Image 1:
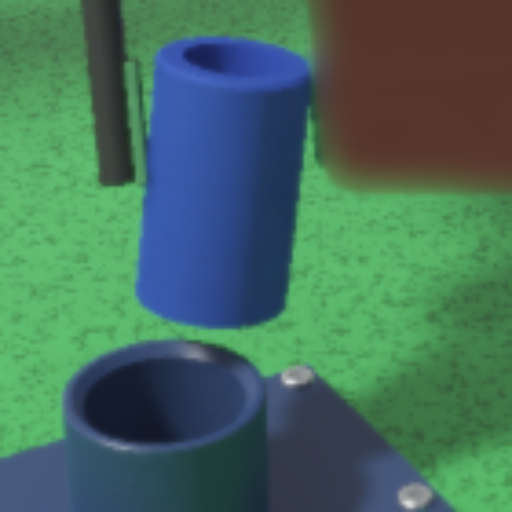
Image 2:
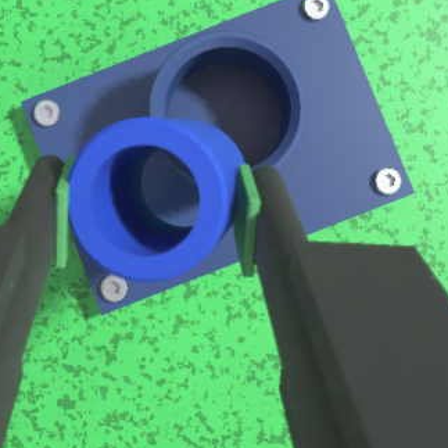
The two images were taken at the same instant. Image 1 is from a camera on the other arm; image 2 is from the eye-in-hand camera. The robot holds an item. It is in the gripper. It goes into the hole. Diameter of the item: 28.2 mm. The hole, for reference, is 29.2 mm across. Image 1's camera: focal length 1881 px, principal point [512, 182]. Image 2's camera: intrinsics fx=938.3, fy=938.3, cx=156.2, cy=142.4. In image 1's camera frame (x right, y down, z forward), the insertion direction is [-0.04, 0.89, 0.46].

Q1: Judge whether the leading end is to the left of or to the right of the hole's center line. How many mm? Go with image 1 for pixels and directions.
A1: right, 9.3 mm
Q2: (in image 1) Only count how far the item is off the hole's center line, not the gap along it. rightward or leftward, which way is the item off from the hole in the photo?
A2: rightward
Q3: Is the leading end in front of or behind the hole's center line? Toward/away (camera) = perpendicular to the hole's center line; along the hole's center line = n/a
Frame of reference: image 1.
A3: behind
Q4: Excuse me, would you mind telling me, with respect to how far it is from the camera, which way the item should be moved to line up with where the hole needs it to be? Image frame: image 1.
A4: Nearer the camera
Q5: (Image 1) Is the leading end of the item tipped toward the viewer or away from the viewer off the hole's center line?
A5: toward
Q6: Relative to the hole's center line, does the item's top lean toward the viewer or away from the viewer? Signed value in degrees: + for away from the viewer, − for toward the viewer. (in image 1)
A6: 6
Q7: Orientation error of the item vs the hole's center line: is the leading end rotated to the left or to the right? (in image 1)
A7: left
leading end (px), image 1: [211, 296]
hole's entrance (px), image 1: [164, 391]
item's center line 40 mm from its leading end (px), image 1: [232, 94]
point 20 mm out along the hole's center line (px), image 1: [159, 295]
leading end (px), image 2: [183, 183]
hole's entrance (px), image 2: [227, 108]
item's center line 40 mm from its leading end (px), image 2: [151, 197]
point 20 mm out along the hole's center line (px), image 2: [231, 97]
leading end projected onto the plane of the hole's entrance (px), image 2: [184, 184]
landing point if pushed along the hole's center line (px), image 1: [213, 336]
